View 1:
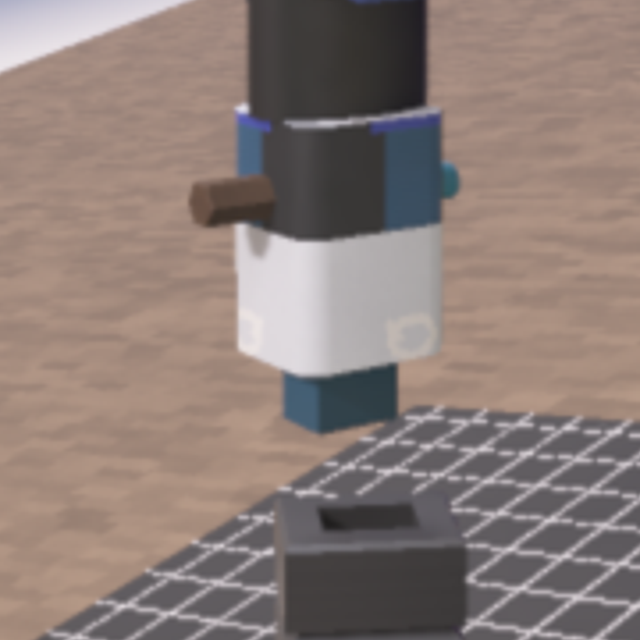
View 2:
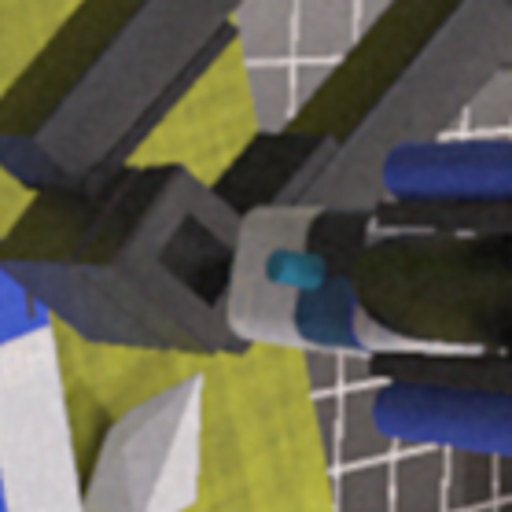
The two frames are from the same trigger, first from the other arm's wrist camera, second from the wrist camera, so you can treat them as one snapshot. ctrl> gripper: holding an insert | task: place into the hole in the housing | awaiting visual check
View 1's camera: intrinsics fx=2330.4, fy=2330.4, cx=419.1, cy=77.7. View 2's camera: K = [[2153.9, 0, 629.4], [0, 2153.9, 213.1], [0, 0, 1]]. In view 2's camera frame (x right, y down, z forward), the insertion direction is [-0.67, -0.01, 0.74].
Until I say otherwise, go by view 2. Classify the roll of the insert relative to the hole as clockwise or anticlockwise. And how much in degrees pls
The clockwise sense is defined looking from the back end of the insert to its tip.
27.7 deg anticlockwise
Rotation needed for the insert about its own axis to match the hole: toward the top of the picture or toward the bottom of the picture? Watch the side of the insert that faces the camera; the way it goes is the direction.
up
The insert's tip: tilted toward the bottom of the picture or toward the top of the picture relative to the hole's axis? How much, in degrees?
0.0 deg
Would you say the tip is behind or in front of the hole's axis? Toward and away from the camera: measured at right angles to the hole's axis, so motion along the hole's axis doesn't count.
behind
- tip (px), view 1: [340, 419]
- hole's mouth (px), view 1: [368, 517]
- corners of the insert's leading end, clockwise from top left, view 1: [282, 419], [360, 403], [397, 420], [318, 436]
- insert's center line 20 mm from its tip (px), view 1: [339, 145]
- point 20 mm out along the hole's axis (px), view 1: [367, 246]
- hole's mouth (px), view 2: [200, 260]
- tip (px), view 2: [262, 278]
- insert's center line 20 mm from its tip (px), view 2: [406, 287]
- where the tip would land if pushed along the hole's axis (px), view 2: [215, 275]
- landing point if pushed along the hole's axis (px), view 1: [340, 518]
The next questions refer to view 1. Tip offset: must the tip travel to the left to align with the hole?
no
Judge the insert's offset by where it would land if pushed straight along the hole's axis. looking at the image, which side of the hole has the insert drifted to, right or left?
left
